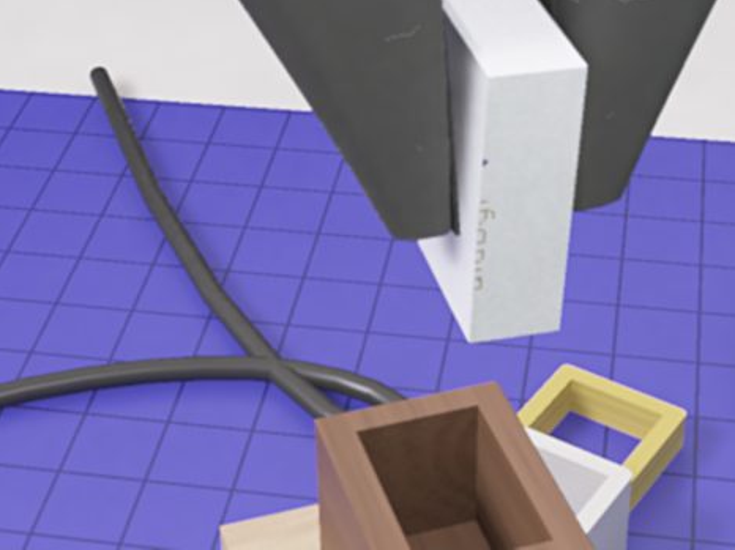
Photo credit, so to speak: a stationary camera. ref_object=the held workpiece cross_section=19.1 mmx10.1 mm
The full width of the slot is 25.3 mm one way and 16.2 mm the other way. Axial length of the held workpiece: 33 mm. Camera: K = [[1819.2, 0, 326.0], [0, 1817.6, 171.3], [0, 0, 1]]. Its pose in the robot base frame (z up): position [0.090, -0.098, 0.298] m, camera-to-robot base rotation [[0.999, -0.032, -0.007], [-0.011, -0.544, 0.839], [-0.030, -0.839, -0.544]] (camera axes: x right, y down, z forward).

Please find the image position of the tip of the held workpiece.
[485, 289]
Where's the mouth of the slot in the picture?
[450, 483]
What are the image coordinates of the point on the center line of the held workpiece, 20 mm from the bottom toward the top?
[498, 134]
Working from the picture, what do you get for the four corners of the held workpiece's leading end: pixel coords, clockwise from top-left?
[424, 249], [498, 239], [551, 331], [472, 342]
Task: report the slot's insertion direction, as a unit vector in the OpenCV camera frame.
[0.03, 0.84, 0.54]
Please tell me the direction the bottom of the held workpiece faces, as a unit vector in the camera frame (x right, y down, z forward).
[-0.02, 0.85, 0.53]
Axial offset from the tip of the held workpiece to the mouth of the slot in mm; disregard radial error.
29.7 mm
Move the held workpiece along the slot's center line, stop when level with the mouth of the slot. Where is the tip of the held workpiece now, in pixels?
[481, 488]
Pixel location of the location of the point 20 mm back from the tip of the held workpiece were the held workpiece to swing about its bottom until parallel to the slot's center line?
[489, 135]
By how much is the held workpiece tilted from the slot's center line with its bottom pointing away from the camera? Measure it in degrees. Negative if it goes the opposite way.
-1
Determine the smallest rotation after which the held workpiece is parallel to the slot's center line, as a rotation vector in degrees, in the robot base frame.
[1, -3, 0]
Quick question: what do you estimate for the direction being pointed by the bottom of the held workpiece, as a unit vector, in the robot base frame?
[-0.05, -0.01, -1.00]
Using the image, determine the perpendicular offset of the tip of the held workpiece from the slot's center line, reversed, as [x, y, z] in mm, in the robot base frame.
[-3.6, 0.9, 0.0]
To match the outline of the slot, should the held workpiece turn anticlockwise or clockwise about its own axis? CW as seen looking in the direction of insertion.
anticlockwise
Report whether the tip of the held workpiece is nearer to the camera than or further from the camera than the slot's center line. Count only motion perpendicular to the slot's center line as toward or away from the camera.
nearer
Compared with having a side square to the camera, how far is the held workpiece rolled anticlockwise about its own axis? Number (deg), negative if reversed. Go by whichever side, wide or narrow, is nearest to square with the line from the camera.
21
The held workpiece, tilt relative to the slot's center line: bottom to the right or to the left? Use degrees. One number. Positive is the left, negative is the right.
3
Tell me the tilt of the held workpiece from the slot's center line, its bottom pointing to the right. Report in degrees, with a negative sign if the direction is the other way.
-3
